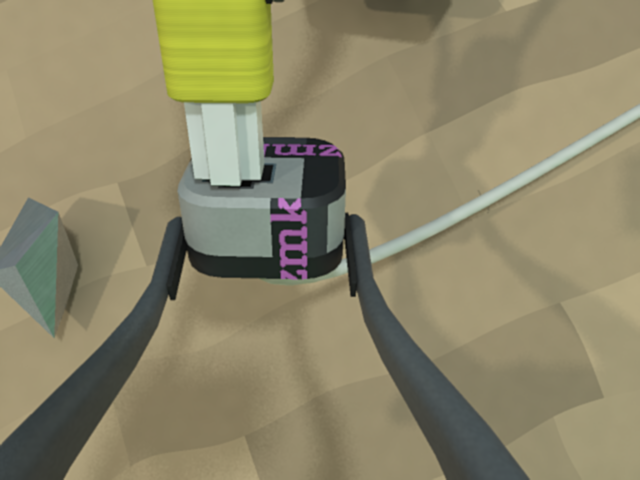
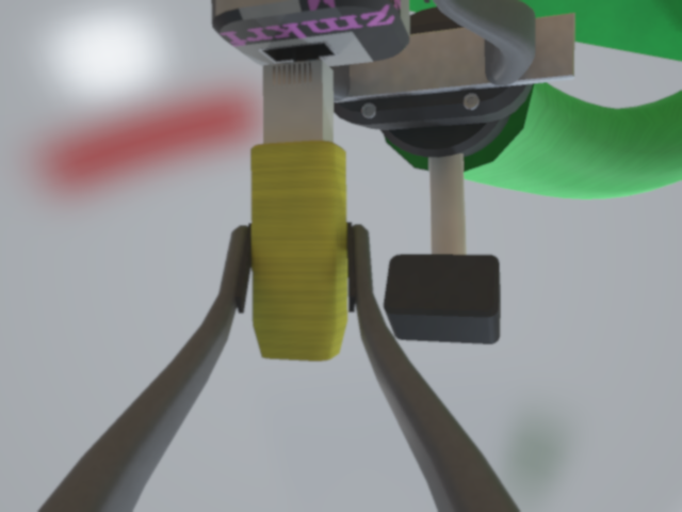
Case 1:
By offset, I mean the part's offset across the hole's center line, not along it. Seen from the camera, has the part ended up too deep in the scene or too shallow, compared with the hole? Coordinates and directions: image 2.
Too deep
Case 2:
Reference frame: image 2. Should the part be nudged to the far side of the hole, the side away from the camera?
No
